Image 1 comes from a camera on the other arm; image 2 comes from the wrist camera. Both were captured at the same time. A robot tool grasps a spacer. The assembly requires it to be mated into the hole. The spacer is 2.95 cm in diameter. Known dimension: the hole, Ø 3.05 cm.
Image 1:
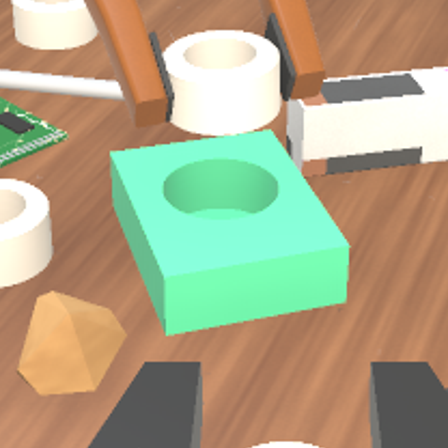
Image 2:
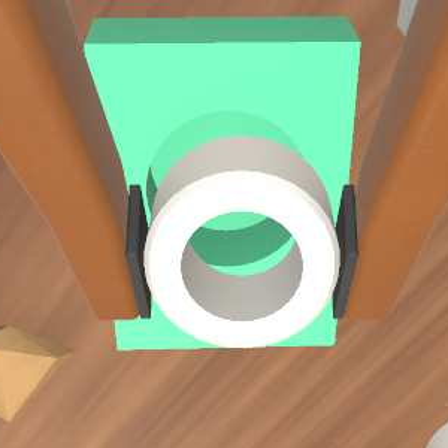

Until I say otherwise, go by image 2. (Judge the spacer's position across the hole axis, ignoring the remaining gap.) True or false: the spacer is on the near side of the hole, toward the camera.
True
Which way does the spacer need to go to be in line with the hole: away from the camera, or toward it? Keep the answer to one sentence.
It needs to go away from the camera.
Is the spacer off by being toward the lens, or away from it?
Toward the lens, 4 mm.
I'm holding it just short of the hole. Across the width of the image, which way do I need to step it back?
To the left.
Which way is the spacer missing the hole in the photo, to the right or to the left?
It's missing it to the right.
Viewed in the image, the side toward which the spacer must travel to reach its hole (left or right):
Left
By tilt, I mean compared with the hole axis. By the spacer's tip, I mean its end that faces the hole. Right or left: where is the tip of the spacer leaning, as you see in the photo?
right
